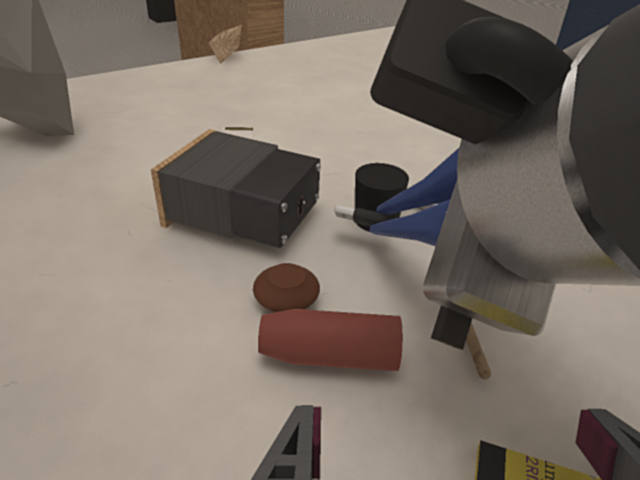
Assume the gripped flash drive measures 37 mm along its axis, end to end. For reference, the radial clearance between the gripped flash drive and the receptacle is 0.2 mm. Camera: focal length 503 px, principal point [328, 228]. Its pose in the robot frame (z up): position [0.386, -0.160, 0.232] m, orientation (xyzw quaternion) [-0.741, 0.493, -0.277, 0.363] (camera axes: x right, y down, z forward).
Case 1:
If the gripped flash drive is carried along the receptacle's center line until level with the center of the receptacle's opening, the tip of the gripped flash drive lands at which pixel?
[303, 202]

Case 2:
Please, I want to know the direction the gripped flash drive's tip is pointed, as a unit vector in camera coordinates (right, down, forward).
[-0.96, -0.23, 0.19]

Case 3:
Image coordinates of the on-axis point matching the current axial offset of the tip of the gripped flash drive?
[333, 215]

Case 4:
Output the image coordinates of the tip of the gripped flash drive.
[336, 210]

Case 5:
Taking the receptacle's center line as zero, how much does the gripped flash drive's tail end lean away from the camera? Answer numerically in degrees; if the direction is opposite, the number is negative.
5

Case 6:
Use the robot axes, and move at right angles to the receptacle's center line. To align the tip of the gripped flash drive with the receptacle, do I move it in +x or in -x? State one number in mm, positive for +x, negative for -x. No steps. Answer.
-4.2

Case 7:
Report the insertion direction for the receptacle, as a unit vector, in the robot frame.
[0.00, 1.00, 0.00]

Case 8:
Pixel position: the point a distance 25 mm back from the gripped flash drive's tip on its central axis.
[374, 219]

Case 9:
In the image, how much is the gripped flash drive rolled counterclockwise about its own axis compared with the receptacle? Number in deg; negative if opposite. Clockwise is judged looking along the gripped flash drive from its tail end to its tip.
40

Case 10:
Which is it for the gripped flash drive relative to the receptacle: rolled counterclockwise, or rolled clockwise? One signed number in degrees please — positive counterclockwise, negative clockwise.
40

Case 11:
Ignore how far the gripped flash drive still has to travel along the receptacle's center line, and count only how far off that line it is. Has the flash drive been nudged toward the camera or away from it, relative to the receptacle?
Away from it

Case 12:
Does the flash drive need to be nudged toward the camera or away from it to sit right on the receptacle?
Toward it

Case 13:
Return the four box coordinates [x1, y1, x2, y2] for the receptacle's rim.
[298, 196, 302, 216]

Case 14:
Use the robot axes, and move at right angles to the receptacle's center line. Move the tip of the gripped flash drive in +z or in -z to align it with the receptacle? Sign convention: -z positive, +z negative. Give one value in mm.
0.7

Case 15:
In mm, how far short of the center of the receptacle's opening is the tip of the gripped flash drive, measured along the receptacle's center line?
22.6 mm

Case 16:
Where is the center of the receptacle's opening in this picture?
[300, 206]

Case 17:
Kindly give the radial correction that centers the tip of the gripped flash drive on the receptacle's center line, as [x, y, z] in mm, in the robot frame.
[-4.2, 0.0, -0.7]

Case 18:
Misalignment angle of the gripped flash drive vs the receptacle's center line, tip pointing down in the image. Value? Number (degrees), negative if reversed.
1

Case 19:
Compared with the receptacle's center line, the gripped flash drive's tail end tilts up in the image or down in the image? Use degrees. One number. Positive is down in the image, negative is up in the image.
-1
